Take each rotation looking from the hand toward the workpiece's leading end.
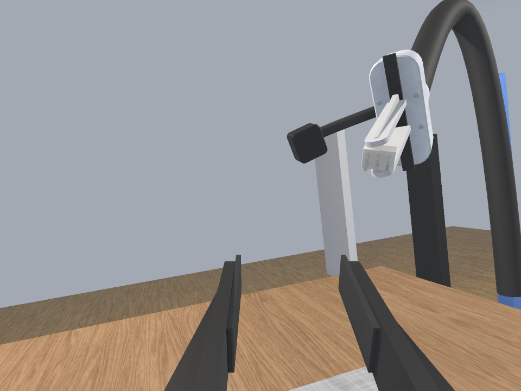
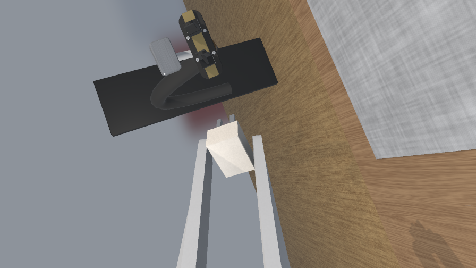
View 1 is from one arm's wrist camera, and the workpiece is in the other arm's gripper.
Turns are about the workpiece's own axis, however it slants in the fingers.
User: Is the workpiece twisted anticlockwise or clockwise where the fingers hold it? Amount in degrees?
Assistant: 17.4 degrees anticlockwise
